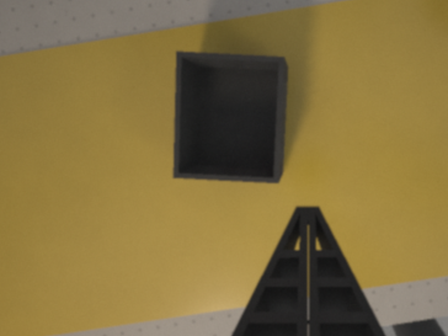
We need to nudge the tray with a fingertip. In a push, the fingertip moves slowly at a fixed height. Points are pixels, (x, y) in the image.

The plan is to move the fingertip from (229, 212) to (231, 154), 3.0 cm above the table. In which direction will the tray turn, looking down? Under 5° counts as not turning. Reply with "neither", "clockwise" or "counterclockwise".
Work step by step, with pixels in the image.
In the image, it goes mostly up.
The center of mass is at (236, 118).
The push's line passes through the center of mass.
Pushing up, through the center of mass, slides it with almost no turn.
Answer: neither
